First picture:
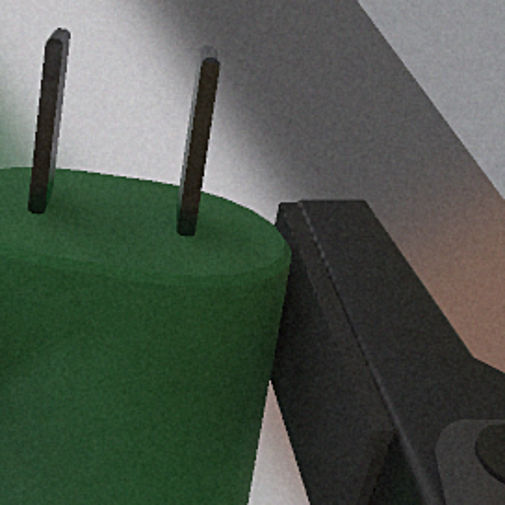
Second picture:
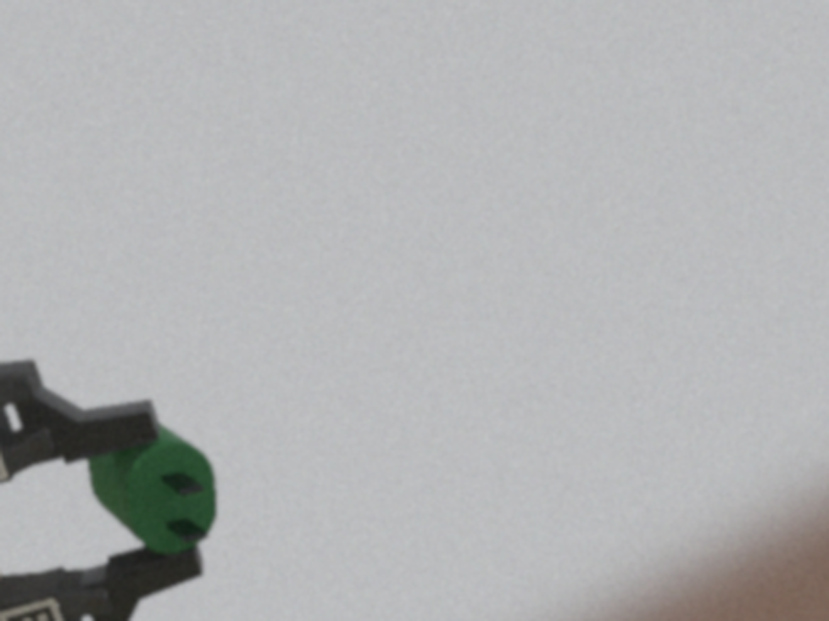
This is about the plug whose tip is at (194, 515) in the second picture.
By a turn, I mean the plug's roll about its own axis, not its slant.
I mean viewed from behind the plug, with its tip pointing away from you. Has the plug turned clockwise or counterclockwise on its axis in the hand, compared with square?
counterclockwise
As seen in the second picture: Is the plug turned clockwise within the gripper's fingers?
yes
